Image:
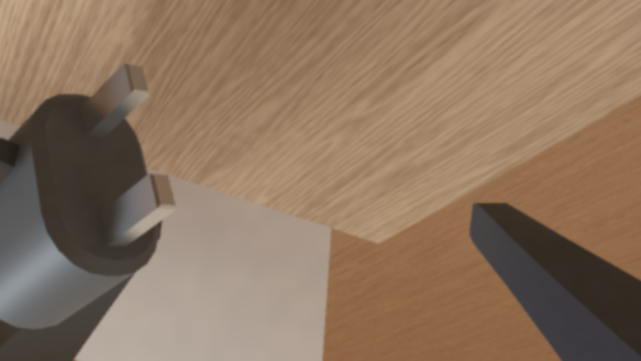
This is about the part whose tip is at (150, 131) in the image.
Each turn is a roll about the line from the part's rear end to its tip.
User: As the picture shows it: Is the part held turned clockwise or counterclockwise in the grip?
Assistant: counterclockwise

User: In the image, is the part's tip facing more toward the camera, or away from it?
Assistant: toward

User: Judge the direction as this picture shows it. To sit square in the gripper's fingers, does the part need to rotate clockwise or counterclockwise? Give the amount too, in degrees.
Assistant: 21° clockwise
